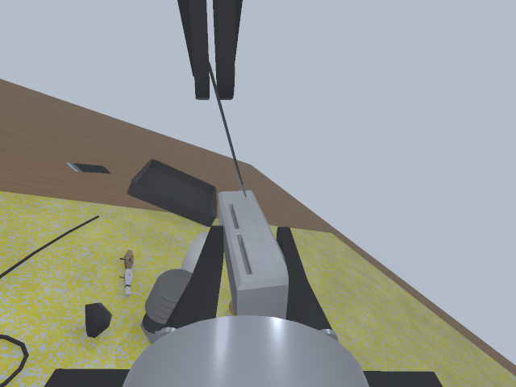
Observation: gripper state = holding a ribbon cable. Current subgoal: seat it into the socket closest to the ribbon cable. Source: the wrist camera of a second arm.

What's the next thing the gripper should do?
Swing the ribbon cable's back end 14° right and 10° away from the camera, pivoting on its tip. Move the ribbon cable 4.4 mm left. Then guide it straight in.
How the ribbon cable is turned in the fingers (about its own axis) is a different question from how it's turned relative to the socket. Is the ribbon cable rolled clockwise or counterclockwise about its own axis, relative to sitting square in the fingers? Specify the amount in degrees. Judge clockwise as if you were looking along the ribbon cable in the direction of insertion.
1° counterclockwise
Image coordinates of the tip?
x=243, y=190
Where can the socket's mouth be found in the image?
x=233, y=214
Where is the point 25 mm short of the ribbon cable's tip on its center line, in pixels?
x=229, y=139
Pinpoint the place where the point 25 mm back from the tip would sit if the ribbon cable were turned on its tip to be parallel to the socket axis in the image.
x=243, y=134
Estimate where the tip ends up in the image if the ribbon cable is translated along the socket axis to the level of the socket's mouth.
x=243, y=214
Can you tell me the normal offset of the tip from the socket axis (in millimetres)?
4.4
